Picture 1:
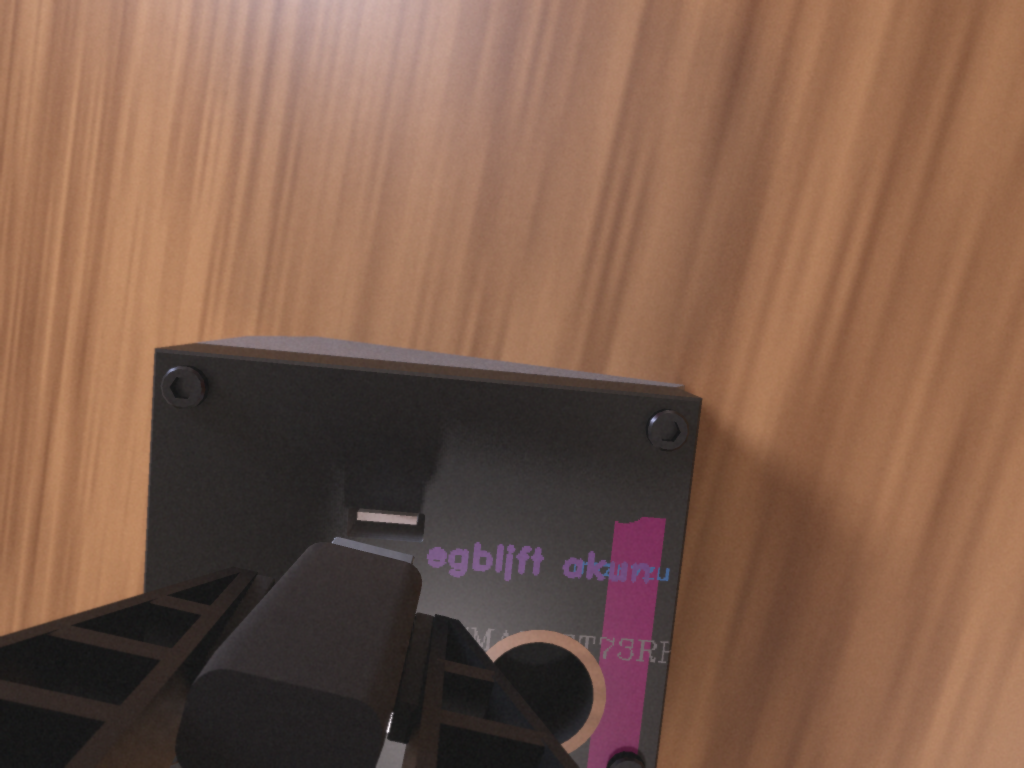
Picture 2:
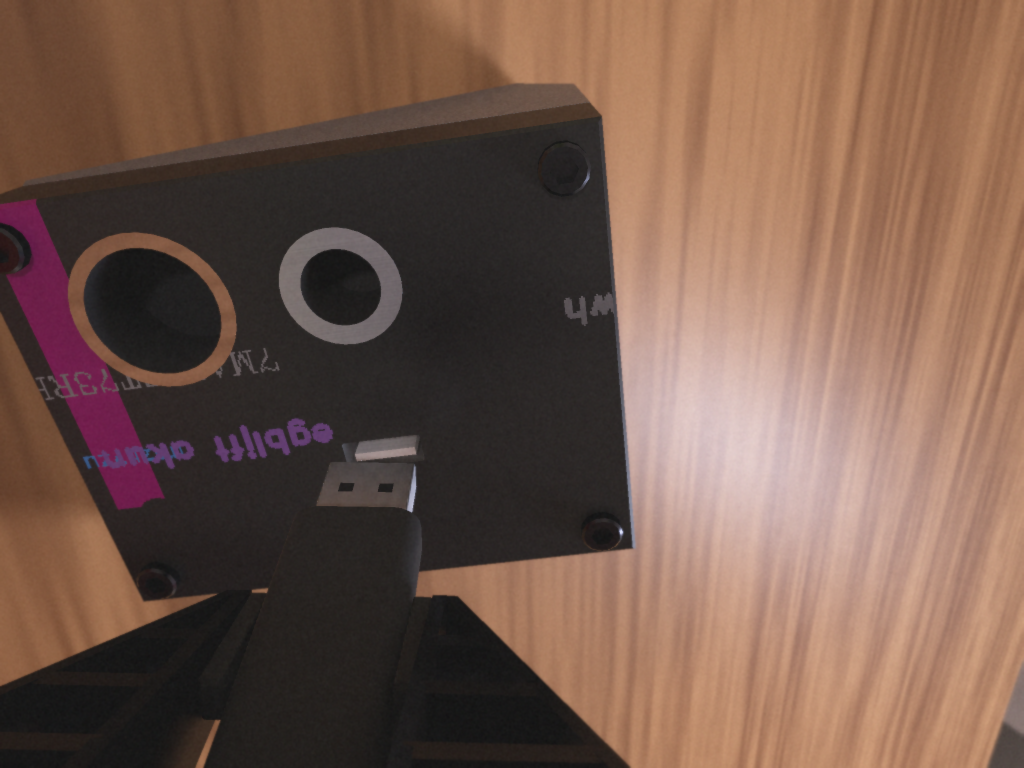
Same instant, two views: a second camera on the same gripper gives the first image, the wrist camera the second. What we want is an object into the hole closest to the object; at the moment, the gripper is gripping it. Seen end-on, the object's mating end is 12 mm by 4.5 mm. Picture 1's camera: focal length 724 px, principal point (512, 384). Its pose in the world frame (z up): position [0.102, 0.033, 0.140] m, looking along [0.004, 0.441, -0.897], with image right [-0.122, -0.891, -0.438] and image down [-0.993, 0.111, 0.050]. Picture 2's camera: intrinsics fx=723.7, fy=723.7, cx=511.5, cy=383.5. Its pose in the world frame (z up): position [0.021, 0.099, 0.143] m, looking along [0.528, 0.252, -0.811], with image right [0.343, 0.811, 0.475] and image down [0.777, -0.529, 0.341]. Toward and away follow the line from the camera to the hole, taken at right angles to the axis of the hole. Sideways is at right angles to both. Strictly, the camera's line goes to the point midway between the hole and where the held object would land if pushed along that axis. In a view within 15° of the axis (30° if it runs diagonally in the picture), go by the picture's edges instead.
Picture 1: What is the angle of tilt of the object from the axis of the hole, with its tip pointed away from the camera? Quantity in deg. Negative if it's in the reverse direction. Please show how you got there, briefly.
If it were straight, the object would be seen about 21° from end-on
It's seen about 17° from end-on
Its tail end leans 21 - 17 = 4° nearer to the camera, so its tip points further from the camera
Answer: 4
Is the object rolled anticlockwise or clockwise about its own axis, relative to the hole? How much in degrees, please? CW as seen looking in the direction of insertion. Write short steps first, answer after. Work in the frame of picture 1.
Across its tip, its midline runs from (332, 550) to (411, 570)
Matched to the hole, that would run from (330, 557) to (412, 563)
So it's rolled about 10° clockwise
Answer: 10 deg clockwise
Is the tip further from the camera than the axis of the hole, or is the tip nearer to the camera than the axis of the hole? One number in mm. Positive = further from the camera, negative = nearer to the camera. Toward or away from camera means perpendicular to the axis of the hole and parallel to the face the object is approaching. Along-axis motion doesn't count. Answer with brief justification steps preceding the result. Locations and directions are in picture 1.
Picture 1: tip at (371, 560), hole at (386, 525)
Picture 2: tip at (373, 474), hole at (383, 452)
Let g be the gap along the axis, d the offset away from picture 1's camera, and s the offset to the right in picture 1
s ≈ 0.1 mm
In picture 1 it looks 5.5 mm out along the axis: 0.32 g + 0.95 d = 5.5
In picture 2 it looks 3.4 mm out along the axis: 0.56 g - 0.82 d + 0.12 s = 3.4
Solving: g = 9.7 mm, d = 2.5 mm
Answer: 2.5
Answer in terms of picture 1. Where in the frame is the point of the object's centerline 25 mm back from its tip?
(340, 620)
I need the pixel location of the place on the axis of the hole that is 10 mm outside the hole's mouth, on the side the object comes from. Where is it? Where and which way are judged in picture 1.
(377, 545)
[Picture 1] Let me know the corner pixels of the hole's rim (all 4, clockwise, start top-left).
(348, 507), (425, 513), (423, 542), (346, 536)
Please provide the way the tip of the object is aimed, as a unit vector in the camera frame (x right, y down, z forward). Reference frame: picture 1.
[-0.05, -0.03, 1.00]
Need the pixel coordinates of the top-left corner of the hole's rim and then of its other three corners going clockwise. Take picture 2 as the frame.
(341, 443), (419, 434), (425, 460), (348, 469)
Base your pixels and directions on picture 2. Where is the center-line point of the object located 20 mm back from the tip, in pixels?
(347, 579)
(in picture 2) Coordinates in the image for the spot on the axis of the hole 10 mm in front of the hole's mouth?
(372, 489)
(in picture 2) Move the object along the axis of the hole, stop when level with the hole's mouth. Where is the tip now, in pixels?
(384, 438)
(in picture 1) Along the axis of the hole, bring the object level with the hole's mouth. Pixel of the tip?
(380, 539)
